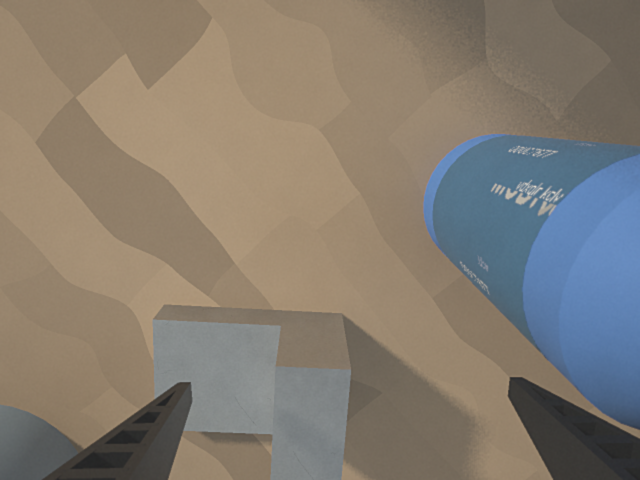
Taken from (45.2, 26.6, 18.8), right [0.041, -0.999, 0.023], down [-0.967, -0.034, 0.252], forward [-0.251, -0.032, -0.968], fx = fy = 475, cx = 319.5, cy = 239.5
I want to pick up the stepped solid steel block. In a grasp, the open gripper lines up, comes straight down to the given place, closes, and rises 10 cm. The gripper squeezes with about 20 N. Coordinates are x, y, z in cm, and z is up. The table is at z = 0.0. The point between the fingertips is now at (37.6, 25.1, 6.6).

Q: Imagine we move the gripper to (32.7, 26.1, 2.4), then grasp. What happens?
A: It's held firmly, and lifts cleanly.
